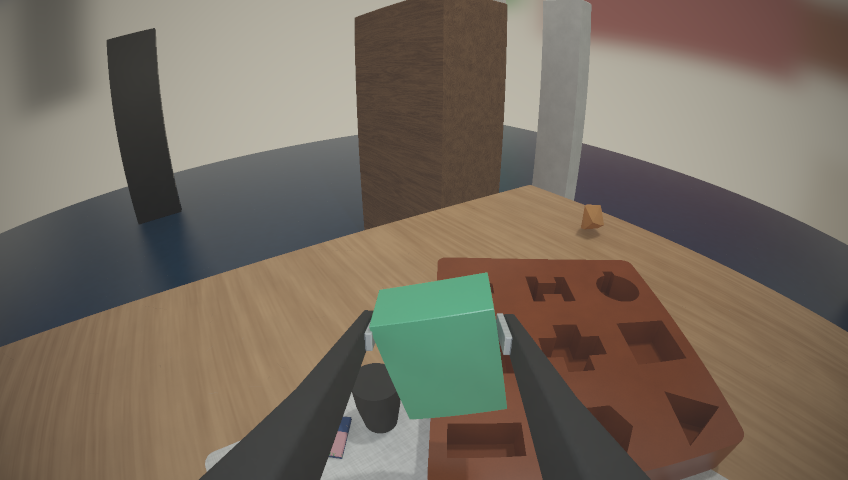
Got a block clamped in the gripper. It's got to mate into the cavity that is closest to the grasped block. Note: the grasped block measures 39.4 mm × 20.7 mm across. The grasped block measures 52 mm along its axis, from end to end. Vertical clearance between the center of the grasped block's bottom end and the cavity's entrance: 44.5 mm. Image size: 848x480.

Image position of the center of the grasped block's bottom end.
[457, 395]

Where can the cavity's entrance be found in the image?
[486, 440]

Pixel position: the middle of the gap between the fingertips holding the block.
[438, 320]

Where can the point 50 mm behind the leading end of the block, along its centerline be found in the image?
[432, 304]

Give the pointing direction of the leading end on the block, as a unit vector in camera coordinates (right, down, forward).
[0.22, 0.87, 0.43]

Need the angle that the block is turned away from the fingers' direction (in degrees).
74 degrees

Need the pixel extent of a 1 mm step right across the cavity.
1.9

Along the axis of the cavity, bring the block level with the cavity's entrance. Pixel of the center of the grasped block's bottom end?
[451, 446]

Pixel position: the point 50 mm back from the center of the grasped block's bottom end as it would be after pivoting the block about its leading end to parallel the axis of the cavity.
[466, 302]

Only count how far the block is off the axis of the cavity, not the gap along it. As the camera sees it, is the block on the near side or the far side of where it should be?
the near side

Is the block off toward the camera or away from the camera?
toward the camera

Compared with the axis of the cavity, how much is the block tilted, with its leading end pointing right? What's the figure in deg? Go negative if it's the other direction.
13

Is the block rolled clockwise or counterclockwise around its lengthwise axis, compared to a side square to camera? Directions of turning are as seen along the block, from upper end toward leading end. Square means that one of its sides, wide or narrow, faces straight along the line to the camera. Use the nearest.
Clockwise

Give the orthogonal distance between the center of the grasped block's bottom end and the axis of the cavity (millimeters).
18 mm
